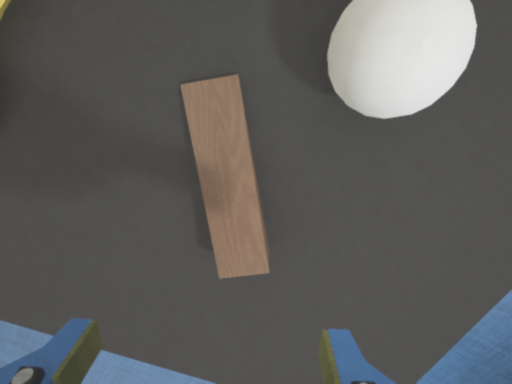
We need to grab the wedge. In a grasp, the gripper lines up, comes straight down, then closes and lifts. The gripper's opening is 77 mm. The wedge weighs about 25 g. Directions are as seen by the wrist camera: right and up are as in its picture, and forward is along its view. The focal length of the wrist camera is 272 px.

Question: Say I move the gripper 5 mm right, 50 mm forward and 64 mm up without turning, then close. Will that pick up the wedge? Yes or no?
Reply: No

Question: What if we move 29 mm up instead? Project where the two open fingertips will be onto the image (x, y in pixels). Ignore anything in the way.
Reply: [101, 251] and [319, 259]

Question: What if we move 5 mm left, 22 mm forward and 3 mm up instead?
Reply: [116, 300] and [295, 307]

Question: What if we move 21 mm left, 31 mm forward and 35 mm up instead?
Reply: [93, 223] and [258, 228]

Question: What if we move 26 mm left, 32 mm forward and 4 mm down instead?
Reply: [85, 305] and [247, 311]

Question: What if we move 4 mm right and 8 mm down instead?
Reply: [112, 355] and [331, 364]

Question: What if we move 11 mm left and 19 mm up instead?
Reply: [69, 279] and [288, 287]

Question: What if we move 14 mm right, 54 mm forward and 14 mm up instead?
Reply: [181, 257] and [321, 262]

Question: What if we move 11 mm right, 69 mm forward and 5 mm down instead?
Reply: [183, 282] and [311, 287]
